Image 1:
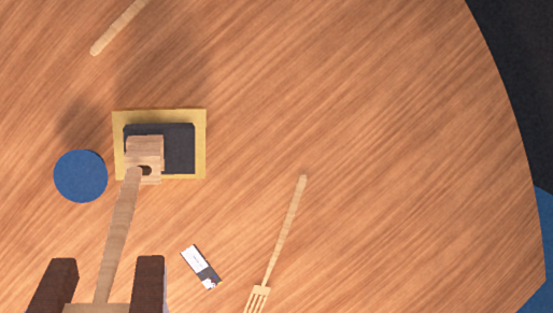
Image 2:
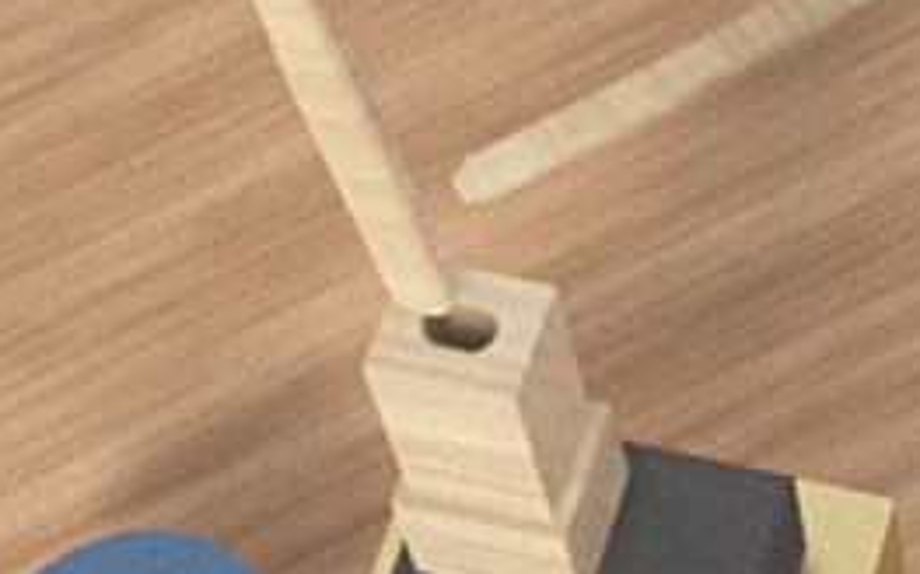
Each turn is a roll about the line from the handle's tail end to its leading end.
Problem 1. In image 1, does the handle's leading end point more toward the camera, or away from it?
away

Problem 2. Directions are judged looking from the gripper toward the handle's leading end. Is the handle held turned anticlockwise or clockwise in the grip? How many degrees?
0.0°
